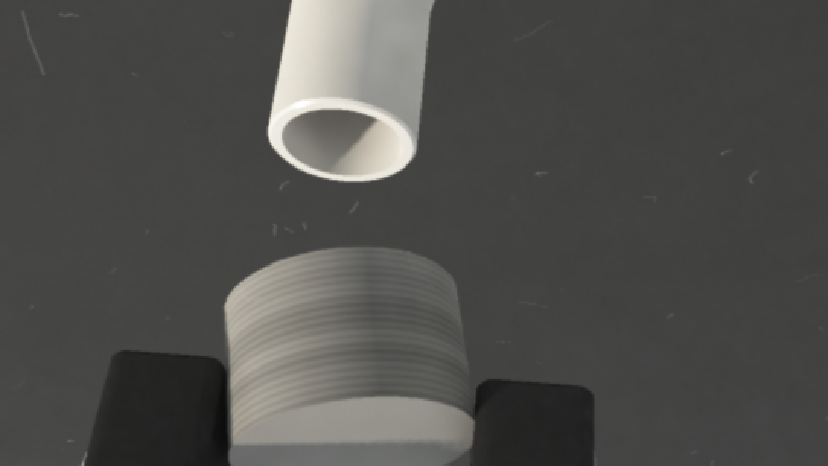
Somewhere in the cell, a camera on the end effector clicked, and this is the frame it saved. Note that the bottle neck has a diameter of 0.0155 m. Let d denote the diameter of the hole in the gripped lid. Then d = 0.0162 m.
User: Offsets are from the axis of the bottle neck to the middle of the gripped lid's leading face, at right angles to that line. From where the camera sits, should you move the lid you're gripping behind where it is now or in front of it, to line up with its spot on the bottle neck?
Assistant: Behind
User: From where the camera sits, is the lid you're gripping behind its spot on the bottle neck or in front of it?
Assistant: In front
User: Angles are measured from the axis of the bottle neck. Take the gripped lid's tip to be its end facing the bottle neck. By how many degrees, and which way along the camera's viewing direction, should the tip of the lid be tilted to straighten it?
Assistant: 2° toward the camera
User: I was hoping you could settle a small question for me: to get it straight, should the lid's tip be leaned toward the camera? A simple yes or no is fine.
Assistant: Yes
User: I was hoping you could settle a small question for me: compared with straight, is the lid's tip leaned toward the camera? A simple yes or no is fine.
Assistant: No
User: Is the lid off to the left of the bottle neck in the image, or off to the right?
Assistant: It's off to the right.
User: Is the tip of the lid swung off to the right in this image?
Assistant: No.
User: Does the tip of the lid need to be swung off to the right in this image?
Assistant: Yes.
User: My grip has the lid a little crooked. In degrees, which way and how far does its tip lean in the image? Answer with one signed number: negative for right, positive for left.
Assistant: 11°
